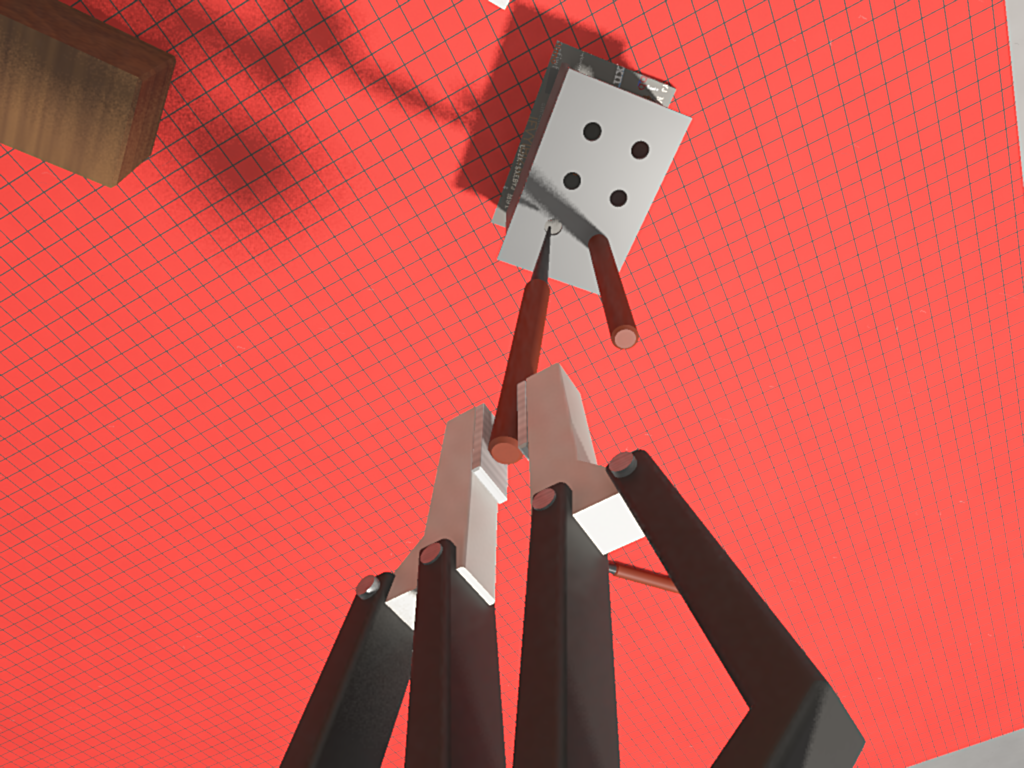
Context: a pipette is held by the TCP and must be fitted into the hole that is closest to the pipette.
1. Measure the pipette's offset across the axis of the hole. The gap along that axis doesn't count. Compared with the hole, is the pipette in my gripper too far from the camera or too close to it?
It's too close to the camera.

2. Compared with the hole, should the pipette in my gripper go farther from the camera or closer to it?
It should go farther from the camera.

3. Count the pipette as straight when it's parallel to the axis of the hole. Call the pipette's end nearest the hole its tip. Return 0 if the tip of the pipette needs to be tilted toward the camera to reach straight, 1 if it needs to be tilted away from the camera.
1

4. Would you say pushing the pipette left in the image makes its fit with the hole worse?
Yes

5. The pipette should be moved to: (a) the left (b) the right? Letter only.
b

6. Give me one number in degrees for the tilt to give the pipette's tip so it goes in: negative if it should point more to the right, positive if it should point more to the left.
+7°

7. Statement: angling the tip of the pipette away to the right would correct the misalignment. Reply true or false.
false
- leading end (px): (549, 227)
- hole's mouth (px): (553, 227)
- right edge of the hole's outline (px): (561, 225)
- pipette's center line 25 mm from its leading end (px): (543, 257)
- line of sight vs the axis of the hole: 19°
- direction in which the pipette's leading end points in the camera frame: [0.12, -0.57, 0.81]
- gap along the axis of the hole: 10 mm
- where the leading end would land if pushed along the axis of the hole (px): (548, 218)
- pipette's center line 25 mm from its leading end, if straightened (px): (552, 253)
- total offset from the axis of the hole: 4 mm
